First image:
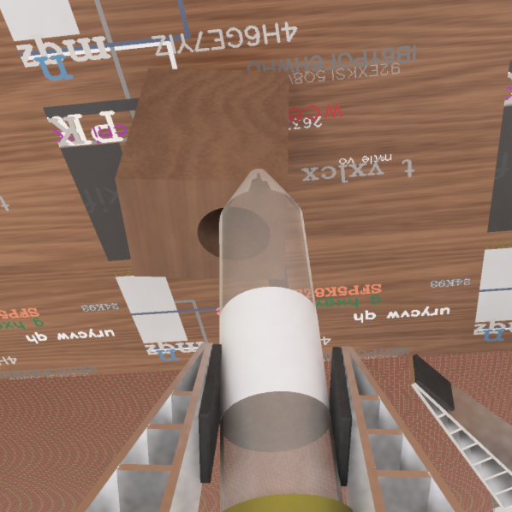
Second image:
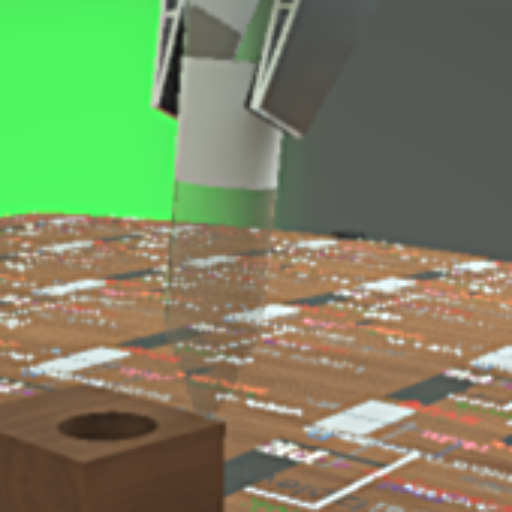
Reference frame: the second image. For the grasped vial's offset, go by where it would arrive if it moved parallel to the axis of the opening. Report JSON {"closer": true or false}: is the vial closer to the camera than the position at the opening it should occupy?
{"closer": false}
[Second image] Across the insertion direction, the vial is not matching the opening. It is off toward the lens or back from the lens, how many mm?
Back from the lens, 11.6 mm.
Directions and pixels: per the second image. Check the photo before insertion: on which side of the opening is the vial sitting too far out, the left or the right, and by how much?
The right, 26.0 mm
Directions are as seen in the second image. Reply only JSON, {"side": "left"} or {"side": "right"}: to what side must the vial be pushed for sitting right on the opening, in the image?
{"side": "left"}
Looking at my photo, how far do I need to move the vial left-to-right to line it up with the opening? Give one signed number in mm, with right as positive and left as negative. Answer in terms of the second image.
-26.0 mm
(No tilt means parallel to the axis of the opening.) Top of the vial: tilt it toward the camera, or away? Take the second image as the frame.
Away
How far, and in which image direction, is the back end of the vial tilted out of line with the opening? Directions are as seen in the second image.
4° to the right
